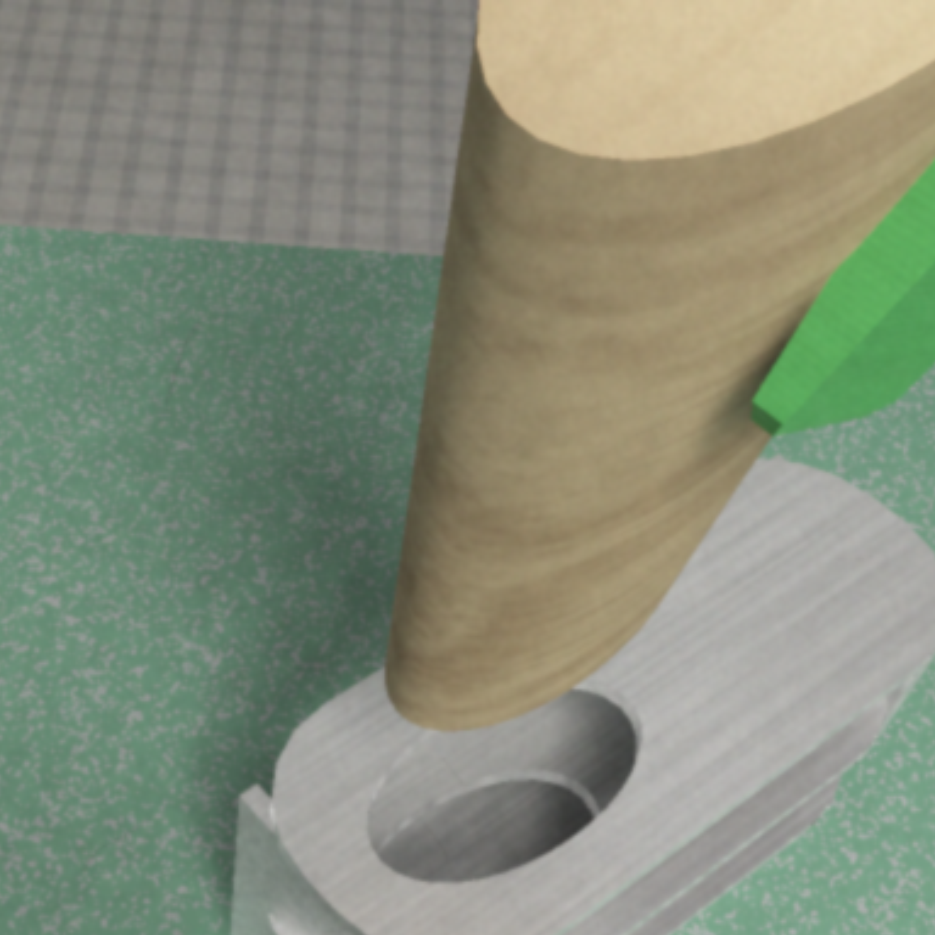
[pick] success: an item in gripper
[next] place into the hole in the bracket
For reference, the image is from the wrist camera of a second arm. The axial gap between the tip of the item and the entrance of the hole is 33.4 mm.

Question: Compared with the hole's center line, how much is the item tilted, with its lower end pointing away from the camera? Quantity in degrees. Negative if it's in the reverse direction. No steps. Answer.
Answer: 22
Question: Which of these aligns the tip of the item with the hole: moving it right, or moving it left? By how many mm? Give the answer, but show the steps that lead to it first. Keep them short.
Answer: Lower end at (536, 601), hole at (507, 775)
Gap along the axis ≈ 33.4 mm
Pushed straight in, it lands at (483, 770)
Its miss has a component of 24.0 px left
Scale that way ≈ 7.73 px/mm
Offset = 24.0 / 7.73 = 3.1 mm
=> Right, 3.1 mm
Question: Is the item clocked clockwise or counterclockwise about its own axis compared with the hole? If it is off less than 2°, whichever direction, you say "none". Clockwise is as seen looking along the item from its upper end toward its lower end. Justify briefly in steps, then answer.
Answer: Across its lower end, its midline runs from (477, 533) to (596, 669)
Matched to the hole, that would run from (477, 533) to (596, 669)
So it's rolled about 0°
=> none
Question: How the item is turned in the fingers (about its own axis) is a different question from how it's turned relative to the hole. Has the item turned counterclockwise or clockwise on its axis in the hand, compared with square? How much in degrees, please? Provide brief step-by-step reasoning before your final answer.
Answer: Across its lower end, its midline runs from (477, 533) to (596, 669)
Square in the fingers, that would run from (474, 535) to (599, 667)
So it's rolled about 2° clockwise
=> Clockwise, 2°
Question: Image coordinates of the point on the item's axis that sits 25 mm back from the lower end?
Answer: (573, 512)
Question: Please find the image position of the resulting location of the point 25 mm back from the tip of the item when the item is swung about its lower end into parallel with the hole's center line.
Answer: (589, 430)
